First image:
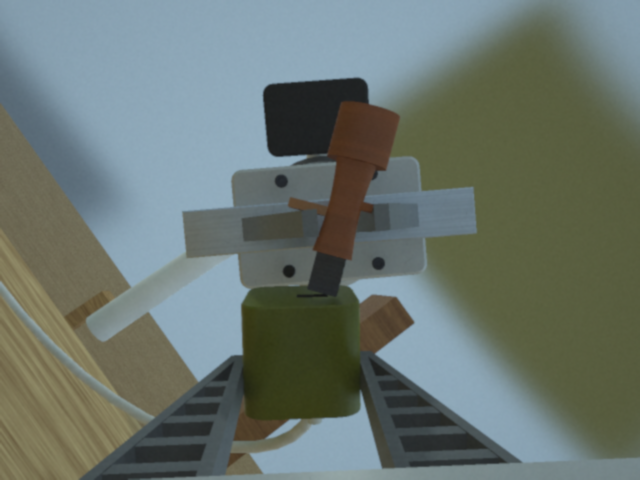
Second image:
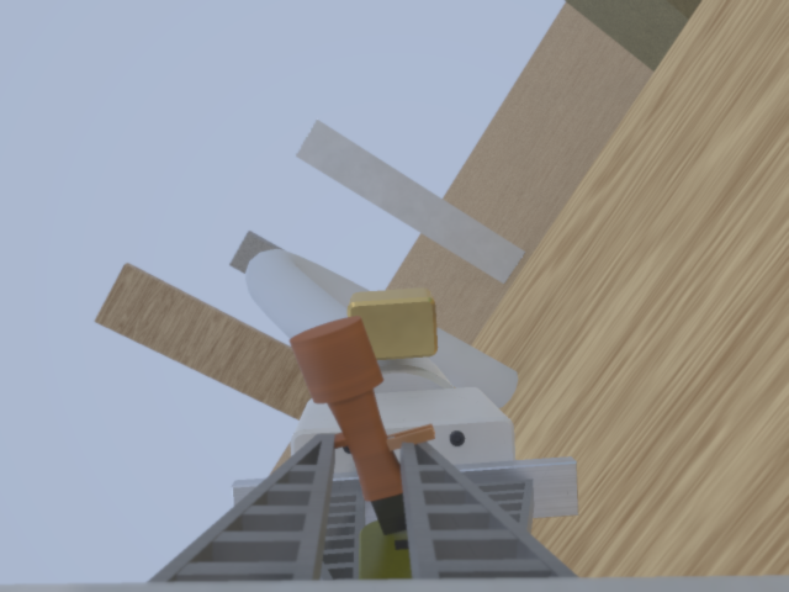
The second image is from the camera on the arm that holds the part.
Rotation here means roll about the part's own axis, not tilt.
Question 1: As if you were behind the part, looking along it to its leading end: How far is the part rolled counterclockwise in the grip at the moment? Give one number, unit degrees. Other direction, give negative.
-7
